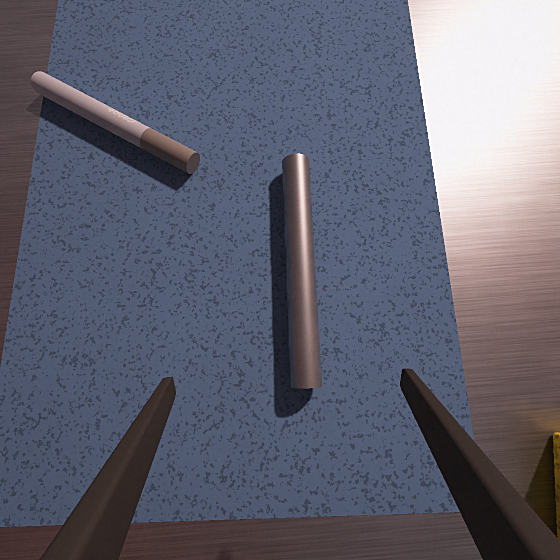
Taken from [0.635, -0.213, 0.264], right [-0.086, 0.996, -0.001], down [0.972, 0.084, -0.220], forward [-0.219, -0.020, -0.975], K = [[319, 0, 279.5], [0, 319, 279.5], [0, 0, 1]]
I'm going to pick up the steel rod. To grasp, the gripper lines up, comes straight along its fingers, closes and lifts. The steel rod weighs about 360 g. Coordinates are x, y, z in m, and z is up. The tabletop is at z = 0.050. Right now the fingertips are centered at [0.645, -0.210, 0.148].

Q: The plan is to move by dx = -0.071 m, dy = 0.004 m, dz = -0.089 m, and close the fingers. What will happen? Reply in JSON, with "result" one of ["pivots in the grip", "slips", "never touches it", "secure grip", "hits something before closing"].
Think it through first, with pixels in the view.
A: Open fingertips: [240, 262] and [358, 258]
Their height above the table: 0.008 m
Way in: clear.
The fingers overlap it by 0.017 m from their tips.
Width at the pads: 0.019 m
Once gripped, the pads press on it head-on.
Weight: about 360 g
Center of mass: [300, 265]
The pads can hold that.
Answer: {"result": "secure grip"}

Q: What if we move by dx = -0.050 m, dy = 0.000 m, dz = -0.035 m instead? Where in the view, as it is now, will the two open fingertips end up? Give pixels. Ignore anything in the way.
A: [214, 271] and [374, 266]

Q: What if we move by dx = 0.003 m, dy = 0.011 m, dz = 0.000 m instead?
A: [205, 397] and [432, 389]
